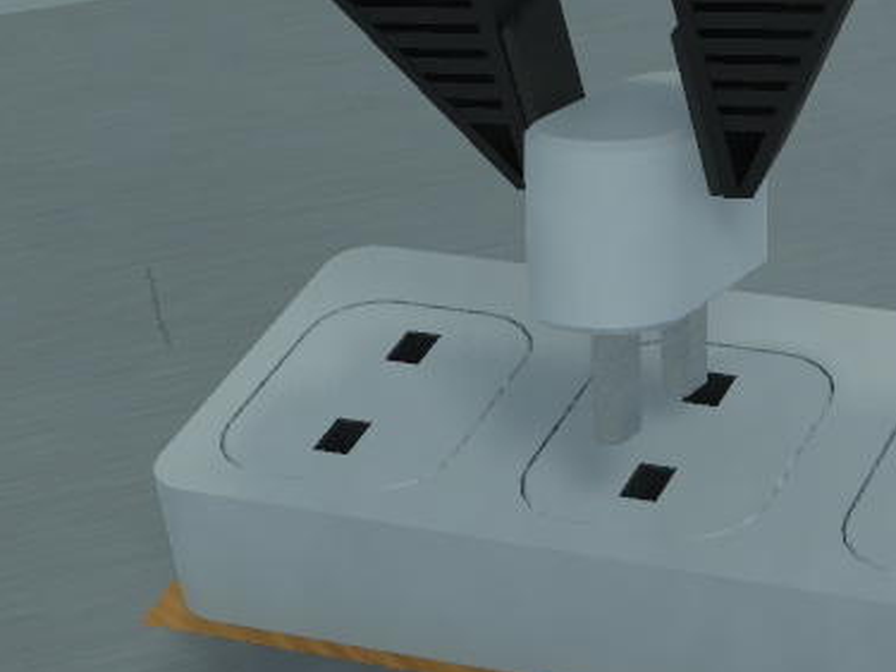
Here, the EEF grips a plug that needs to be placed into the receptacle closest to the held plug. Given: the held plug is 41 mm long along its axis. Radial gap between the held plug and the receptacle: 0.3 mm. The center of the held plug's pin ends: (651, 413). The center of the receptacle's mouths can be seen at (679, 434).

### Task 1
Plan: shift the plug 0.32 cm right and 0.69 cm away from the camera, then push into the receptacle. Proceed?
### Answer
No. Tilt the plug's tail end 7° left and 17° towards the camera, pivoting on its leading end. Then make that move, and push it straight in.
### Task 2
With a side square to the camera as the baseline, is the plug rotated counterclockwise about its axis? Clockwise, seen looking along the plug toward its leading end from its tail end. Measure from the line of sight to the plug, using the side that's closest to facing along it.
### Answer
no
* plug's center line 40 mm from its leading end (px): (648, 113)
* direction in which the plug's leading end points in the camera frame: [0.00, 0.97, 0.25]
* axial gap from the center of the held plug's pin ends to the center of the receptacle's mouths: 0.87 cm
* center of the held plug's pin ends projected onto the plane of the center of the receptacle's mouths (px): (658, 467)
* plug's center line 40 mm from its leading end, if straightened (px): (616, 149)
